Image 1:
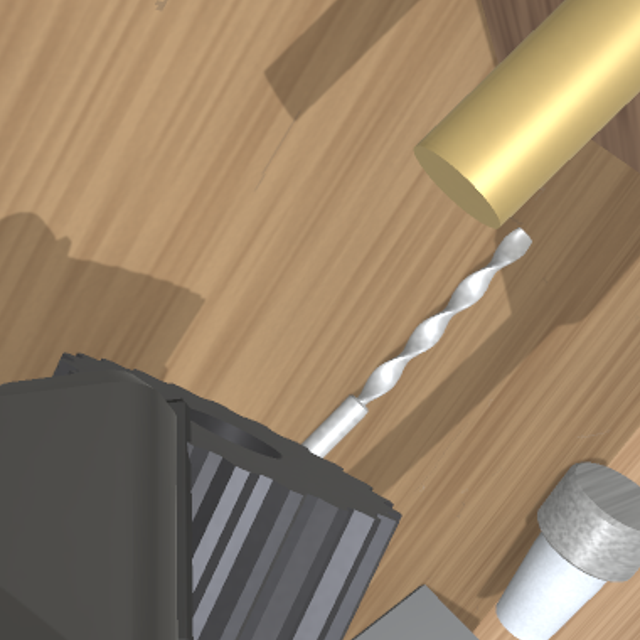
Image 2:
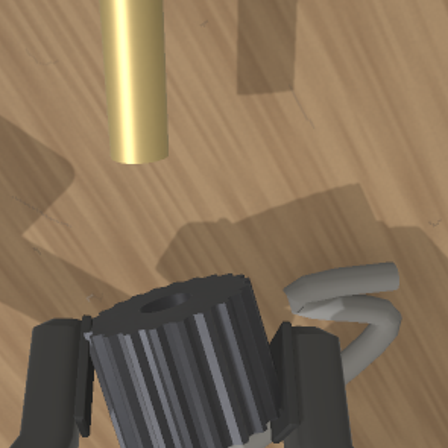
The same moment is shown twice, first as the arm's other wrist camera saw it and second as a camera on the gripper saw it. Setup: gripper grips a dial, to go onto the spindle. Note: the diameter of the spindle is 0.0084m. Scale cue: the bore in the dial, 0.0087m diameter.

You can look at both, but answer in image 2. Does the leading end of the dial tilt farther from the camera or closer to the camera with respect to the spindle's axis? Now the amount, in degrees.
16° farther
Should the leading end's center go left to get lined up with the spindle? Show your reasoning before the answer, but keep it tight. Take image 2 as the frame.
Leading end at (165, 302), spindle at (139, 155)
Gap along the axis ≈ 24.1 mm
Pushed straight on, it lands at (159, 154)
Its miss has a component of 19.3 px right
Scale that way ≈ 6.99 px/mm
Offset = 19.3 / 6.99 = 2.8 mm
Answer: Yes
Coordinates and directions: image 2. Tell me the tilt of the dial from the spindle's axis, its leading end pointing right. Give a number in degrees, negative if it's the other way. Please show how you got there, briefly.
Leading end at (165, 302)
10 mm back along its center line: (183, 361)
If it were straight, that would be at (167, 356)
The difference has a component of 15.2 px right
At about 6.19 px/mm, that's 15.2 / 6.19 = 2.5 mm
Its tail end leans asin(2.5 / 10) = 14° that way, so its leading end points left
Answer: -14
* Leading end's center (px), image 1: (229, 431)
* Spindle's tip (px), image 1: (456, 187)
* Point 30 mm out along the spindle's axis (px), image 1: (158, 477)
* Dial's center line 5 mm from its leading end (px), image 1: (200, 492)
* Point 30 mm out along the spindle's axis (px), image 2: (149, 335)
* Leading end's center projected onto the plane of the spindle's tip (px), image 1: (463, 204)
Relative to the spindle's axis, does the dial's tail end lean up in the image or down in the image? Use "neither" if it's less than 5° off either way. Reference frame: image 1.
Down
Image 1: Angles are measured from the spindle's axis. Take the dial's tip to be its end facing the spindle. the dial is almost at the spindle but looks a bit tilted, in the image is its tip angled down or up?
its tip is angled up.
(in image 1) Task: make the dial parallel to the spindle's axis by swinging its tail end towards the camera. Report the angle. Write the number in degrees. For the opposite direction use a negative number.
7
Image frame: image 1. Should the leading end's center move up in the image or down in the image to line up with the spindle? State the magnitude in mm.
1.2 mm up
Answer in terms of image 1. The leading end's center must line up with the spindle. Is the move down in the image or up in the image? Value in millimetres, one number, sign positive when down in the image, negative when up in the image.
-1.2
